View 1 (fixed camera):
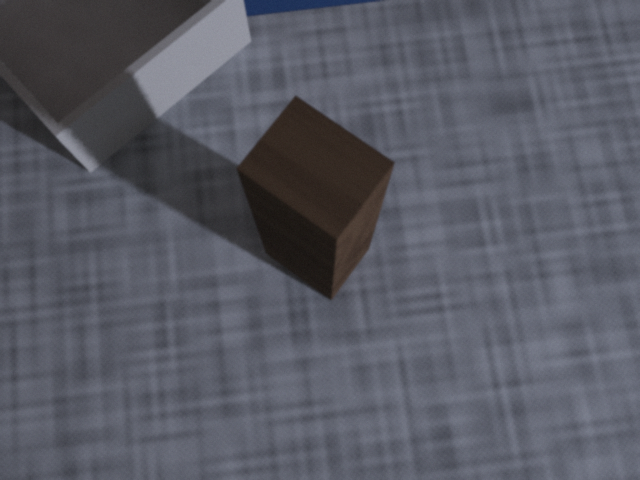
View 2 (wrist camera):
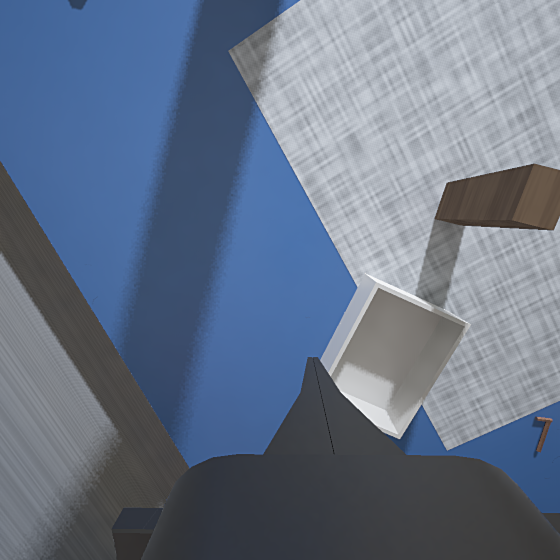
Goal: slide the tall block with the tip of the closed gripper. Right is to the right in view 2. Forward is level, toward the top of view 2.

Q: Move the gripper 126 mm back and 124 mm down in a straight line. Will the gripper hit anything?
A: No.
